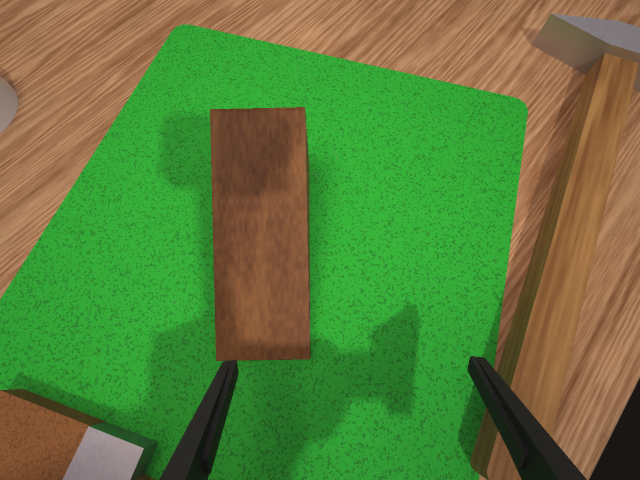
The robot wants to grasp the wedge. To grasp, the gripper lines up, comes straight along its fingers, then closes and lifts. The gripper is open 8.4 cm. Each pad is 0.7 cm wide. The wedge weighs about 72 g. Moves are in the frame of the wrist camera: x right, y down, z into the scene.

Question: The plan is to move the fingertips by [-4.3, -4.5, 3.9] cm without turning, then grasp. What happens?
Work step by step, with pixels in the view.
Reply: Open fingertips: [166, 243] and [342, 239]
Their height above the table: 2.0 cm
Way in: clear.
The fingers overlap it by 0.5 cm from their tips.
Width at the pads: 4.4 cm
Once gripped, the pads press on it head-on.
Weight: about 72 g
Center of mass: [264, 211]
The pads can hold that.
Answer: It's held firmly, and lifts cleanly.

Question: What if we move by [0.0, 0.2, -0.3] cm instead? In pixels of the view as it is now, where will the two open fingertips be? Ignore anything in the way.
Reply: [236, 373] and [471, 370]

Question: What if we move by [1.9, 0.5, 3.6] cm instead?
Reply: [297, 348] and [477, 345]
